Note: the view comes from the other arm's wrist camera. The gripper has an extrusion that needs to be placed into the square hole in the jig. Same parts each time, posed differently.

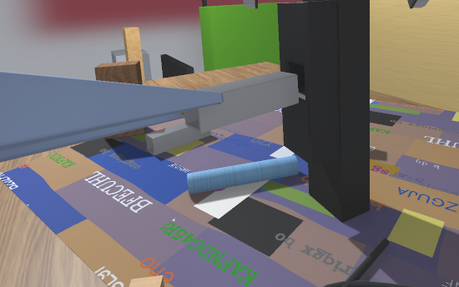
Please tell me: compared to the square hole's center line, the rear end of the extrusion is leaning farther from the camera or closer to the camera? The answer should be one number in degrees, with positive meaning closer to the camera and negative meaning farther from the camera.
10

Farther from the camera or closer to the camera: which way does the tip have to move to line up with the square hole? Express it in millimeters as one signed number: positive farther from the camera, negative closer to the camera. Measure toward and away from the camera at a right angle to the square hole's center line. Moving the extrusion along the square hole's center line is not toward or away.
-2.1

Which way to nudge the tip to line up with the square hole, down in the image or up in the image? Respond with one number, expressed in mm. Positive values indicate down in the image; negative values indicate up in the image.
-4.7

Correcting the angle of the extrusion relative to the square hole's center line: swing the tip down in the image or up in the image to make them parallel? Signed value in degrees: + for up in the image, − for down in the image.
-3

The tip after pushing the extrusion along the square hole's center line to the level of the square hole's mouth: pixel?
(294, 85)

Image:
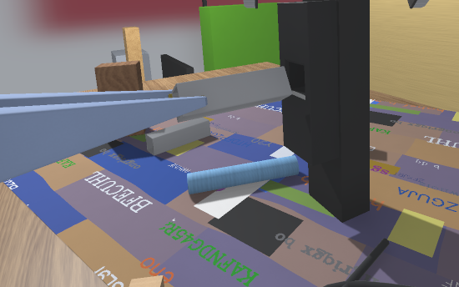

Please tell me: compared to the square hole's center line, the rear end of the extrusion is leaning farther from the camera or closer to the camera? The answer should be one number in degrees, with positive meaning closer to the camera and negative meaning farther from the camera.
0

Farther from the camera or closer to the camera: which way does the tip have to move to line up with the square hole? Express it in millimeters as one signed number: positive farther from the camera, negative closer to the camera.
-4.9

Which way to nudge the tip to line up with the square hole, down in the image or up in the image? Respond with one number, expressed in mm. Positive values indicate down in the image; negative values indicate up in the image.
-2.0

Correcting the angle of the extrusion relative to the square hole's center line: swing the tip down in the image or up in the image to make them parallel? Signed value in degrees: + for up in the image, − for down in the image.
0

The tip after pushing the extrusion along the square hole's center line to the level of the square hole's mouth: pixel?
(291, 82)

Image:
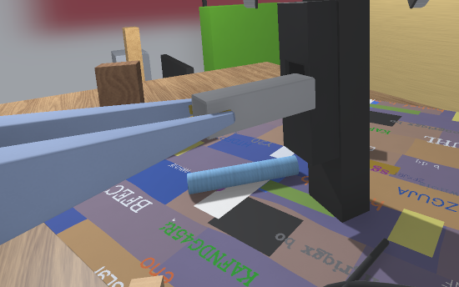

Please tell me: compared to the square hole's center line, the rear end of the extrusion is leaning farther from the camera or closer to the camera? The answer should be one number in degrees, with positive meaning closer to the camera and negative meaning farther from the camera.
7

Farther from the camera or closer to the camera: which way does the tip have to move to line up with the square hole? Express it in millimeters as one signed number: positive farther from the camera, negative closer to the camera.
14.6

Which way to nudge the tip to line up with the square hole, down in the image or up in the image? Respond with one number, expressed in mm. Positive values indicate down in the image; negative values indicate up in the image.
-9.0

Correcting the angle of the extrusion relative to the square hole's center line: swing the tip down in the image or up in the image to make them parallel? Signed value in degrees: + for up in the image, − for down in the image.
-2

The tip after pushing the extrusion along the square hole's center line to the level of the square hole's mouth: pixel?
(308, 89)

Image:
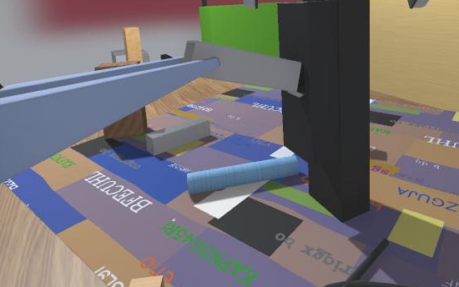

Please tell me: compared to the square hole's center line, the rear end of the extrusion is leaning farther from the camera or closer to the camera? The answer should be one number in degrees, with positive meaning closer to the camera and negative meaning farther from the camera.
5

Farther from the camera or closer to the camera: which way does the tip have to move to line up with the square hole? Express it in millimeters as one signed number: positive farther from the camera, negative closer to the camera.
1.3

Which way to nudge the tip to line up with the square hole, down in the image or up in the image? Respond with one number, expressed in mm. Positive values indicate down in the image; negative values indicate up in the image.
2.2

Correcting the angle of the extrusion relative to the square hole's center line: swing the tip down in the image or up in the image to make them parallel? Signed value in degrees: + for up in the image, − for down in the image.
17

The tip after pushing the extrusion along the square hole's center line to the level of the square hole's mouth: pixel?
(295, 75)

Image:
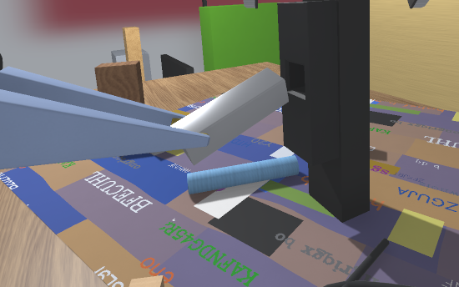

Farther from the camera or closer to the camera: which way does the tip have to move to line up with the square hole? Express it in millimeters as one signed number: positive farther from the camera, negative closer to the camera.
-0.6

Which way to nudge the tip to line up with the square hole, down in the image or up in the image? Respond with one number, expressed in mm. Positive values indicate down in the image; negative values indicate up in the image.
-1.9

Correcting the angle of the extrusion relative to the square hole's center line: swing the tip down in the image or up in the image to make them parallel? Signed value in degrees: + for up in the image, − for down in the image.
-20

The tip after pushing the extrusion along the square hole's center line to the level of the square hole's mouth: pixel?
(294, 81)

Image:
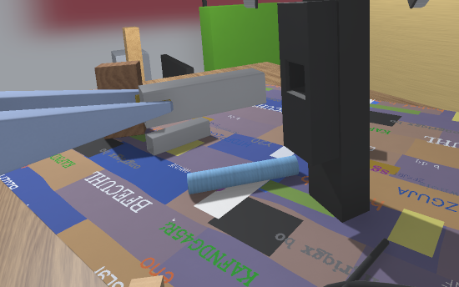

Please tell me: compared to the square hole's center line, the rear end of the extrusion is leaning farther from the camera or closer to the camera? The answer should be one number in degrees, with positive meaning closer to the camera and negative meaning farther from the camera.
0

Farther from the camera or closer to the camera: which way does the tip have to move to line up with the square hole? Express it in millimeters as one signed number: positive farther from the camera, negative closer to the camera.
0.0

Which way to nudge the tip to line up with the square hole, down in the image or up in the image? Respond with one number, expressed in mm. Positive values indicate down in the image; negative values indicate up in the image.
0.0

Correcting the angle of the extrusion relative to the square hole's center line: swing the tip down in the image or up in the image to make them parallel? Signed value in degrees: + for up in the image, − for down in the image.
0

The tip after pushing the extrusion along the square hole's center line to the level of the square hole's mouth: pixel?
(294, 78)

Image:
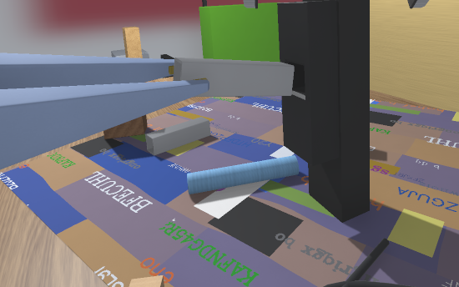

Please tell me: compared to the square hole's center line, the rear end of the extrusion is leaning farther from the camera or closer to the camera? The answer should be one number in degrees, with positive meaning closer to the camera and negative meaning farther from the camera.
2

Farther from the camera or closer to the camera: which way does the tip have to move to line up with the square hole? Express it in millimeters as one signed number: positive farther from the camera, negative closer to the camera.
2.1

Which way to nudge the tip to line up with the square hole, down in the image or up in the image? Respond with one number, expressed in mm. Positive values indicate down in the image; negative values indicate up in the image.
1.2

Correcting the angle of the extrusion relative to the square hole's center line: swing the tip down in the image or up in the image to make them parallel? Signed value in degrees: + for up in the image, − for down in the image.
10

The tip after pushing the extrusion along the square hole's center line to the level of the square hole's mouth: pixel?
(295, 76)

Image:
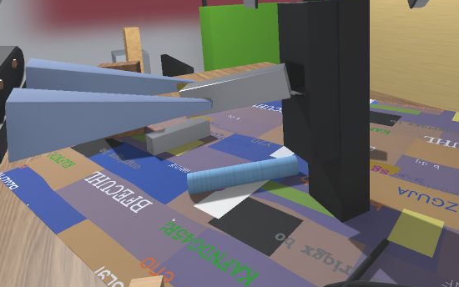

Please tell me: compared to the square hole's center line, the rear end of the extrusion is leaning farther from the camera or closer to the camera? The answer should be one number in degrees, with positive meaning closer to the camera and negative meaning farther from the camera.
-35

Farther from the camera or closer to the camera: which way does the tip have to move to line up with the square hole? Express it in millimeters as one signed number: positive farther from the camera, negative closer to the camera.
2.3

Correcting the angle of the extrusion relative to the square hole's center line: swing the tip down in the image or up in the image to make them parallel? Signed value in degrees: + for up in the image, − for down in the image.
-1

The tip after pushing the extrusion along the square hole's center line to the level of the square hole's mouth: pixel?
(296, 78)
